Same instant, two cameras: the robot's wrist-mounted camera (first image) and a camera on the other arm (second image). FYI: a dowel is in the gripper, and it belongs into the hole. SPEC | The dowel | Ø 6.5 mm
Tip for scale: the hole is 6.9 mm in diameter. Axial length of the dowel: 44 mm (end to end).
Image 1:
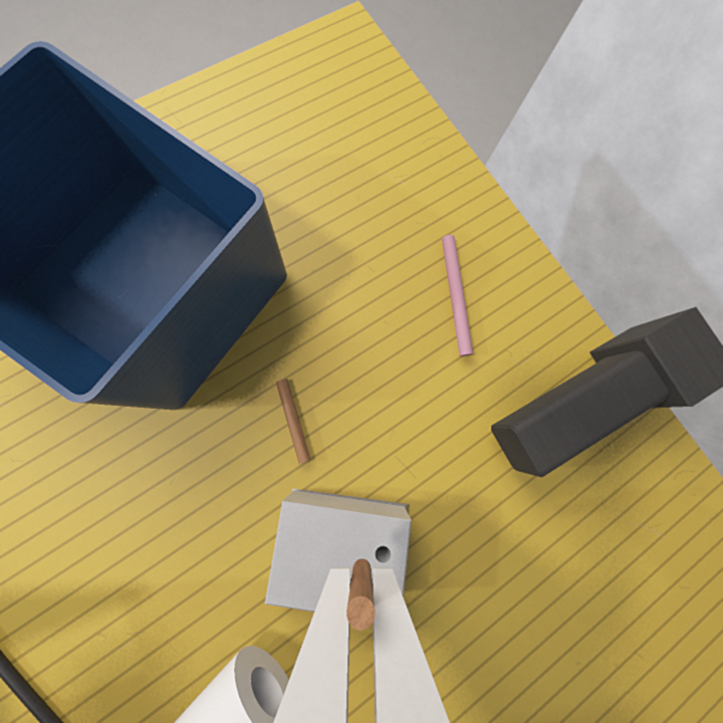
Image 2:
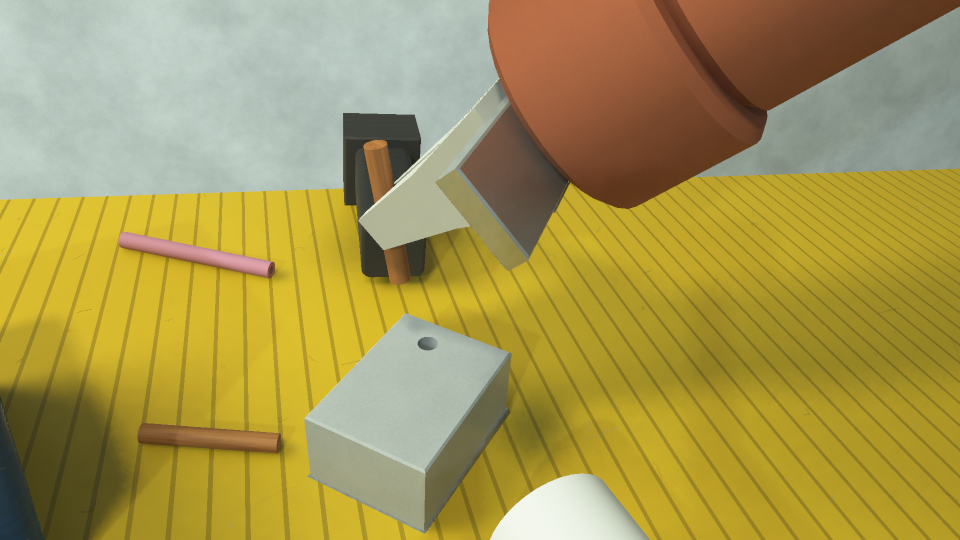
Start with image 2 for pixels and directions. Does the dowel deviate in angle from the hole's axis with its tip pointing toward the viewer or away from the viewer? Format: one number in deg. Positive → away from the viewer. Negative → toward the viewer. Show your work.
Tip at (400, 278)
30 mm back along its center line: (384, 191)
If it were straight, that would be at (399, 193)
The difference has a component of 2.9 px away from the viewer
At about 1.79 px/mm, that's 2.9 / 1.79 = 1.6 mm
Its back end leans asin(1.6 / 30) = 3° that way, so its tip points toward the viewer
So: -3
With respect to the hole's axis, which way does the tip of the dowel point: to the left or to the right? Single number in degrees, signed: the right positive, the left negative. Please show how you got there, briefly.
Tip at (400, 278)
30 mm back along its center line: (384, 191)
If it were straight, that would be at (399, 193)
The difference has a component of 16.0 px to the left
At about 3.56 px/mm, that's 16.0 / 3.56 = 4.5 mm
Its back end leans asin(4.5 / 30) = 9° that way, so its tip points to the right
So: 9
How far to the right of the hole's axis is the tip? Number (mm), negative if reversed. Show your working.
Tip at (400, 278), hole at (427, 343)
Gap along the axis ≈ 31.8 mm
Pushed straight in, it lands at (400, 356)
Its miss has a component of 26.8 px to the left
Scale that way ≈ 3.0 px/mm
Offset = 26.8 / 3.0 = 8.9 mm
So: -8.9
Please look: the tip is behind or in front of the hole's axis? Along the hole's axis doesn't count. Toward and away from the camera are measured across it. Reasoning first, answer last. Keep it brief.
Image 2: tip at (400, 278), hole at (427, 343)
Image 1: tip at (361, 569), hole at (382, 554)
Let g be the gap along the axis, d the offset away from image 2's camera, and s the offset to the right in image 2
s ≈ -8.9 mm
In image 2 it looks 19.6 mm out along the axis: 0.75 g + 0.66 d + 0.02 s = 19.6
In image 1 it looks -8.0 mm across the axis (right is positive): 0.97 d + 0.22 s = -8.0
Solving: g = 31.9 mm, d = -6.2 mm
So: In front
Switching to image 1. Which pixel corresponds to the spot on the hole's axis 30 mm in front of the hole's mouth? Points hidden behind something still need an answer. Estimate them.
(388, 585)
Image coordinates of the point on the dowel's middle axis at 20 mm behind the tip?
(361, 584)
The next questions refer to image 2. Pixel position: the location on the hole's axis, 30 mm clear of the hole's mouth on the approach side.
(429, 271)
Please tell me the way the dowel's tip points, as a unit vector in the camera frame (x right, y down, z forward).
[0.10, 0.83, 0.55]
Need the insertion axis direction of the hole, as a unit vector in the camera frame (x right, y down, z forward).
[-0.06, 0.81, 0.59]
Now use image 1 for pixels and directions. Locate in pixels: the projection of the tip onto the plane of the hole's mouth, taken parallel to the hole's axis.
(361, 539)
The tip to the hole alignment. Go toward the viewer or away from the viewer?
Away
